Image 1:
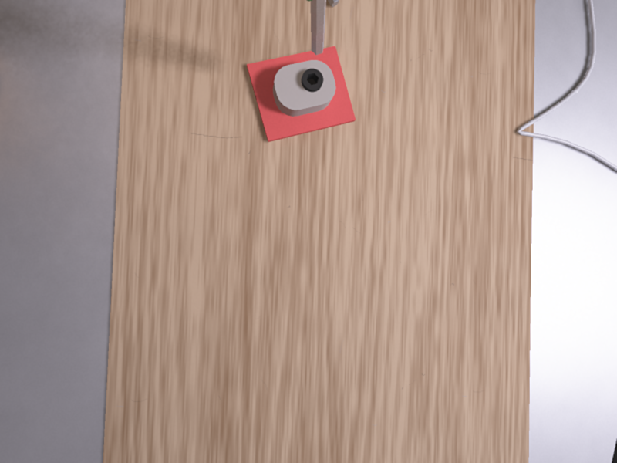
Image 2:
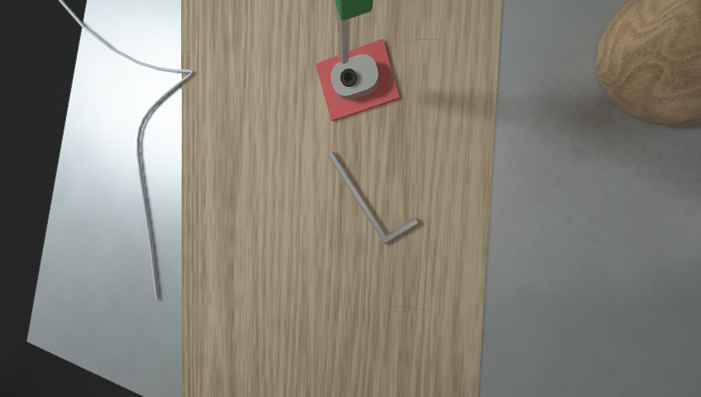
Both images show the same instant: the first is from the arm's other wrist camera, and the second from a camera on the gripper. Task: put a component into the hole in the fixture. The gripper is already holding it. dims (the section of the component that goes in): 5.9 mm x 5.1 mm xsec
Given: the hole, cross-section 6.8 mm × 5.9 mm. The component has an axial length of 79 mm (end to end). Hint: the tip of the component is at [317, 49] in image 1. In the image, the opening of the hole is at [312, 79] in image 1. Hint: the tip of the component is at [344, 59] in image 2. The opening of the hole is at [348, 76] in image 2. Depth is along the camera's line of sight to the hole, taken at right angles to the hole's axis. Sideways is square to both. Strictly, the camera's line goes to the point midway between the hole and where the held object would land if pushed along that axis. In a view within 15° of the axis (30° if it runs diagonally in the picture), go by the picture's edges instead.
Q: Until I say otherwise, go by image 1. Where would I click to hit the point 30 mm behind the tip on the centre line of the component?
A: [318, 13]
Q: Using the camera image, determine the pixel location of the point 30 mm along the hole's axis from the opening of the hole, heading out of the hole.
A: [324, 52]
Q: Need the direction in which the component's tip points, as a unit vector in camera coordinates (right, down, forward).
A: [0.02, -0.01, 1.00]
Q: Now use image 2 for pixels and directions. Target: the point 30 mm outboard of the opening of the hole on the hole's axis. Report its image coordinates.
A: [339, 60]
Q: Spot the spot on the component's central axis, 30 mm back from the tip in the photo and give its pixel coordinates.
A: [343, 32]
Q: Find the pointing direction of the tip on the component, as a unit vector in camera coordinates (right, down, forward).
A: [0.02, -0.01, 1.00]
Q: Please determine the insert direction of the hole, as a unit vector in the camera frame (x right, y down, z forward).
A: [0.19, -0.05, 0.98]
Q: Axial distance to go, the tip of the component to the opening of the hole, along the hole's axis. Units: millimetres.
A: 31.5 mm
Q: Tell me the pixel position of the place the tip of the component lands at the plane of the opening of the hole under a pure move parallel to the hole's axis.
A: [352, 77]
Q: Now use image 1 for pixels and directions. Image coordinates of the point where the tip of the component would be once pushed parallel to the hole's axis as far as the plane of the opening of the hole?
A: [306, 77]
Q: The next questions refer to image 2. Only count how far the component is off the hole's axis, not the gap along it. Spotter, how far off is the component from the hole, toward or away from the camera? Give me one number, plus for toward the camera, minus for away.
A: +1.9 mm
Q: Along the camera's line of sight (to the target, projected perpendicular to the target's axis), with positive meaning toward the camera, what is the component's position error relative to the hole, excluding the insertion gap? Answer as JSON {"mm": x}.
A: {"mm": 1.9}
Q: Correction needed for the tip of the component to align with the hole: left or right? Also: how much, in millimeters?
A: left, 2.7 mm
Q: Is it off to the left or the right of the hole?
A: right
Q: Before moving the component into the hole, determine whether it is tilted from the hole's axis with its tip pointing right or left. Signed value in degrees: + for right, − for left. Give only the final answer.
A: -10.1
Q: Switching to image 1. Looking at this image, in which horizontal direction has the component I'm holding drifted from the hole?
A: To the left.
